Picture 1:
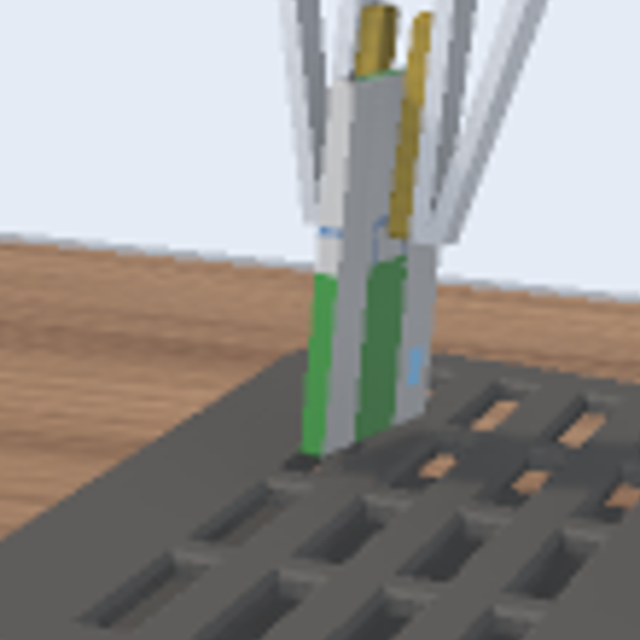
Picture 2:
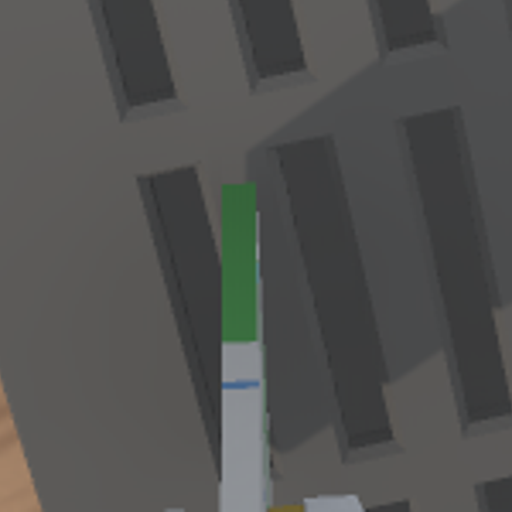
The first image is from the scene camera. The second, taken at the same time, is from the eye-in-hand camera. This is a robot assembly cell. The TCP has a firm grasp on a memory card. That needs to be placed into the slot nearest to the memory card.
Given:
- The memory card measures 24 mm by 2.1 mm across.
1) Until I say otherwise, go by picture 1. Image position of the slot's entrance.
(336, 445)
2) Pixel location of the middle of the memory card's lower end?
(364, 433)
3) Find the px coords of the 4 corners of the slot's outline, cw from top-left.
(286, 468), (351, 419), (384, 424), (321, 474)
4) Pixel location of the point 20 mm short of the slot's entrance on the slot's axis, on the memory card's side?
(363, 222)
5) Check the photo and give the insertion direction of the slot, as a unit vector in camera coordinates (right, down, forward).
[-0.11, 0.97, 0.22]
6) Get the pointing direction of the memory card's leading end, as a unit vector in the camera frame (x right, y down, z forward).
[-0.07, 0.97, 0.22]
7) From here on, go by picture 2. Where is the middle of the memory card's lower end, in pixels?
(247, 335)
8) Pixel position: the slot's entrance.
(213, 332)
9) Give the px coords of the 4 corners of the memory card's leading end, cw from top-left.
(222, 182), (255, 180), (270, 478), (239, 480)
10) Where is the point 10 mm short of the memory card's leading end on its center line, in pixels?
(248, 440)
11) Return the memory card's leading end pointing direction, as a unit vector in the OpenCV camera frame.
[-0.07, -0.38, 0.92]
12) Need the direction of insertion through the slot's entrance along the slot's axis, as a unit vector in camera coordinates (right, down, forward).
[-0.11, -0.37, 0.92]
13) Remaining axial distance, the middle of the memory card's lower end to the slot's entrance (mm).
1 mm
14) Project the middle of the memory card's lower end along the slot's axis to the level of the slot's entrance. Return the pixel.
(246, 321)
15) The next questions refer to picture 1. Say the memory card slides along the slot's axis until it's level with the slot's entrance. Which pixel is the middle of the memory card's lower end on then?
(362, 449)
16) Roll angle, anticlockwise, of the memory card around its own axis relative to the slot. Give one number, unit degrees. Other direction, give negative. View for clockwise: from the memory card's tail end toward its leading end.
-9.4
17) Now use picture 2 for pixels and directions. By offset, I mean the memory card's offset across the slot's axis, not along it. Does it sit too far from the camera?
No.
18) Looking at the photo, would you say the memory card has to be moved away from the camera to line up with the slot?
Yes
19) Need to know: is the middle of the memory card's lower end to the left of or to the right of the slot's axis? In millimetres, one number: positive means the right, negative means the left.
+2
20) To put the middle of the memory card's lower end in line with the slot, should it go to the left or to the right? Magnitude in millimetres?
left, 2 mm
